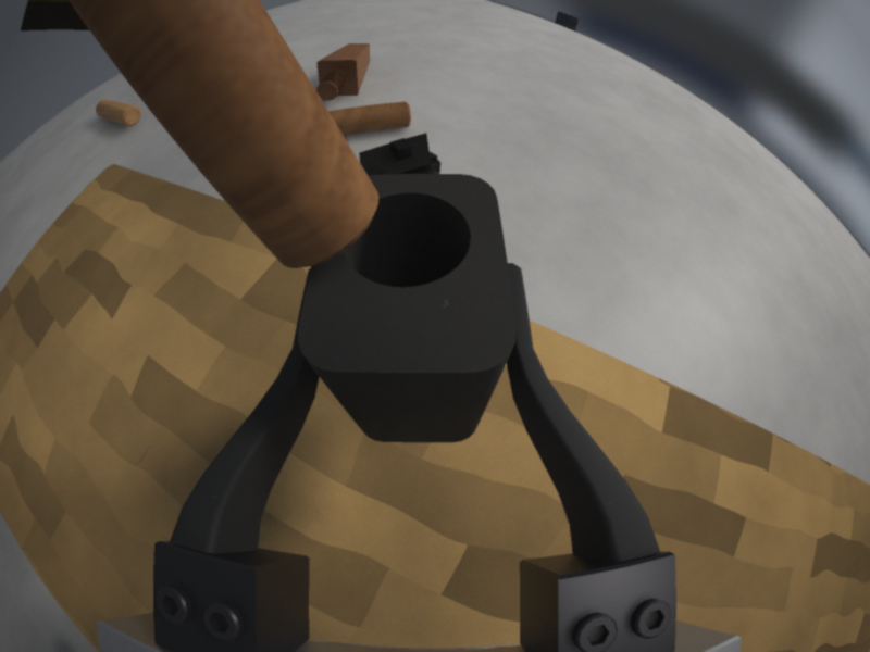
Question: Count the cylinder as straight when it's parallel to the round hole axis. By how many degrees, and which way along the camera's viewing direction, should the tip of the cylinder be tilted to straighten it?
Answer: 12° away from the camera
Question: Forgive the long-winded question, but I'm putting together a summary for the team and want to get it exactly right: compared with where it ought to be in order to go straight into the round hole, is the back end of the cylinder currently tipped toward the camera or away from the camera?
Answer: Away
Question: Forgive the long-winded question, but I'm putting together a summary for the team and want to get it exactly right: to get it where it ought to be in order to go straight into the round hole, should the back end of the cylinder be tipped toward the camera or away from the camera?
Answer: Toward
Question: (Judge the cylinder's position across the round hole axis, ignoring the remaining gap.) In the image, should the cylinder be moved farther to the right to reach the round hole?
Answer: Yes
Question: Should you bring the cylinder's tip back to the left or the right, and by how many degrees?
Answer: The left, 19°
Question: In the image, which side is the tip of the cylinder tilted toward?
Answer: Right
